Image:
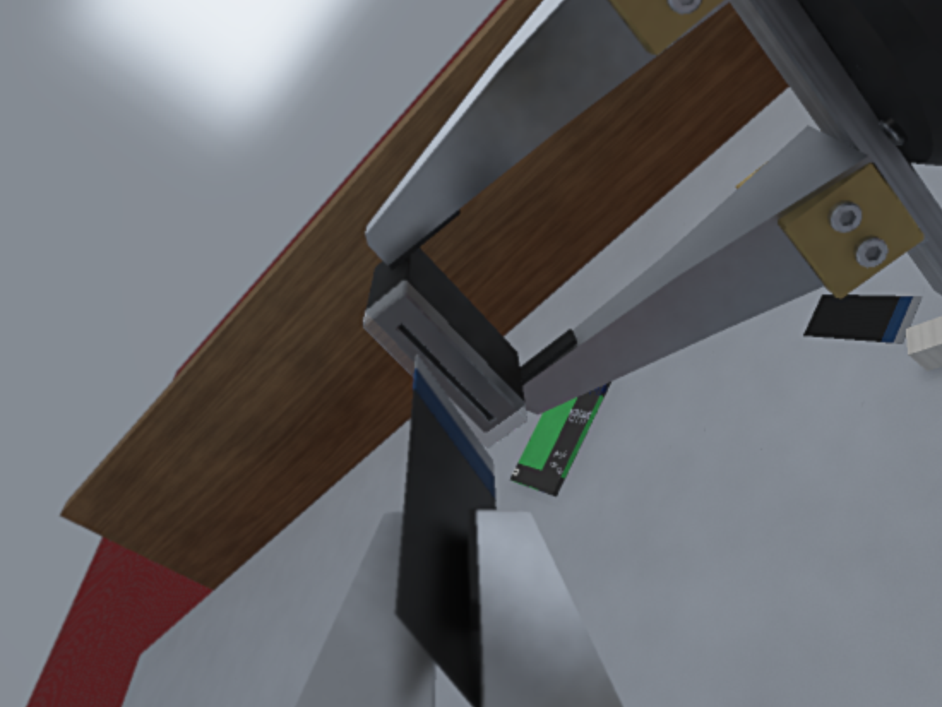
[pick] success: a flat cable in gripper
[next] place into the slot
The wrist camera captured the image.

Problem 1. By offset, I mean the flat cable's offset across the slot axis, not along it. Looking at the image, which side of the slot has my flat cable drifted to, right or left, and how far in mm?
Right, 1 mm

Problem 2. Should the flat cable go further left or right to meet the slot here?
left

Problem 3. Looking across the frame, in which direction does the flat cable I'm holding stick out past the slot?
To the right.

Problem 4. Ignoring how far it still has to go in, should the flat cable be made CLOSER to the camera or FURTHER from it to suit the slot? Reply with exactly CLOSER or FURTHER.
CLOSER

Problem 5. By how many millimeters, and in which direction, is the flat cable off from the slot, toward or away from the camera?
2 mm away from the camera

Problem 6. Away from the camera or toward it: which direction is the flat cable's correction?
Toward the camera.

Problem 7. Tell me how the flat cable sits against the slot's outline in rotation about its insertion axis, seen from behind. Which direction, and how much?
Clockwise, 9 degrees

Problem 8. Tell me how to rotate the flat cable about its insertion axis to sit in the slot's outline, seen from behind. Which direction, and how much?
Counterclockwise, 9 degrees

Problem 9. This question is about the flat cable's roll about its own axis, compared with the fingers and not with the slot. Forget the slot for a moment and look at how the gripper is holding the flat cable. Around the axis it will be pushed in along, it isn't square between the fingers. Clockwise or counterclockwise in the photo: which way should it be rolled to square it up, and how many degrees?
clockwise, 31 degrees

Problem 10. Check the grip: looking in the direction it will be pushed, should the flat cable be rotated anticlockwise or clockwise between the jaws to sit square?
It should be rotated clockwise between the jaws.

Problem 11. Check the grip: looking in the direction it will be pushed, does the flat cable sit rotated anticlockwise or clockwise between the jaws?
It sits rotated anticlockwise between the jaws.
